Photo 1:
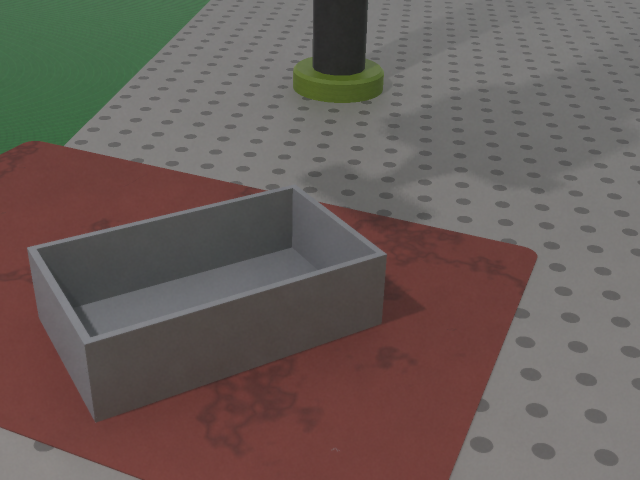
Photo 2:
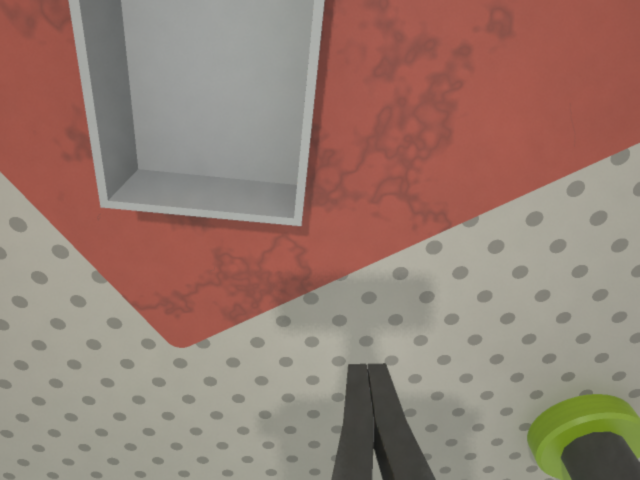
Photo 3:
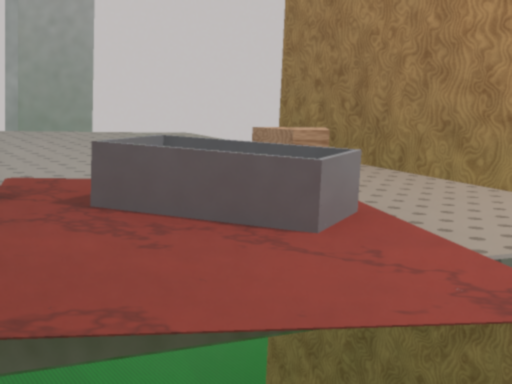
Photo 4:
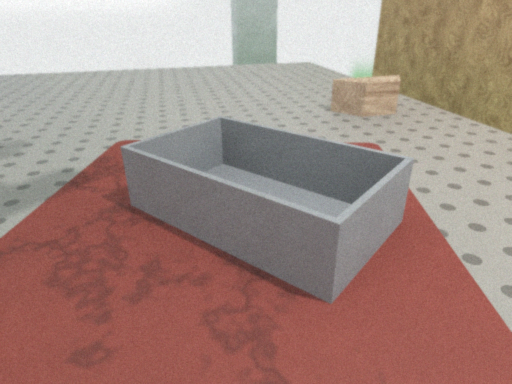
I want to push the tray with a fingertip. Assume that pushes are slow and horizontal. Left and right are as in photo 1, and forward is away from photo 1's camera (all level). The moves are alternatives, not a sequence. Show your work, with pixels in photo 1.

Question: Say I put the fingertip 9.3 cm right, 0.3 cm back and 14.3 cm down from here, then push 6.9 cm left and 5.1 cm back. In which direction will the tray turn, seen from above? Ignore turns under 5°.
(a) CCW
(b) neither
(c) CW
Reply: Center of mass: [209, 296]
Path: [389, 216] to [277, 253]
Looking along the push, its line passes 0.4 cm right of the center of mass.
That leaves almost no lever to turn it.
Answer: b

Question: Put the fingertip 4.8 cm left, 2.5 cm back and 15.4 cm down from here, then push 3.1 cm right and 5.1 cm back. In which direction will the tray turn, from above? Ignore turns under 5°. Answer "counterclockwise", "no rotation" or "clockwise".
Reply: Center of mass: [209, 296]
Path: [163, 243] to [203, 289]
Looking along the push, its line passes 0.1 cm left of the center of mass.
That leaves almost no lever to turn it.
Answer: no rotation

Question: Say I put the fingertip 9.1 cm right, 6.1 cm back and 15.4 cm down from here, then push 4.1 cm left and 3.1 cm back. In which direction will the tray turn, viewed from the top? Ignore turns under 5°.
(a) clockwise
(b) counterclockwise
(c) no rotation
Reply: Center of mass: [209, 296]
Path: [391, 280] to [320, 309]
Looking along the push, its line passes 4.3 cm left of the center of mass.
Pushing on the left turns it clockwise.
Answer: a

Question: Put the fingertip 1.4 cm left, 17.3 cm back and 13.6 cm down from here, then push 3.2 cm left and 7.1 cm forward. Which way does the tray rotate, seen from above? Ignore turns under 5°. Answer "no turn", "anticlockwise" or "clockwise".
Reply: Center of mass: [209, 296]
Path: [180, 373] to [139, 287]
Looking along the push, its line passes 3.8 cm left of the center of mass.
Pushing on the left turns it clockwise.
Answer: clockwise

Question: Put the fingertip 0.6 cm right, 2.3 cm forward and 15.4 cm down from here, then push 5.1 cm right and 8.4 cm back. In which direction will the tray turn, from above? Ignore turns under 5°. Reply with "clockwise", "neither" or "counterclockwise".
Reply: Center of mass: [209, 296]
Path: [255, 209] to [333, 277]
Looking along the push, its line passes 7.2 cm left of the center of mass.
Pushing on the left turns it clockwise.
Answer: clockwise
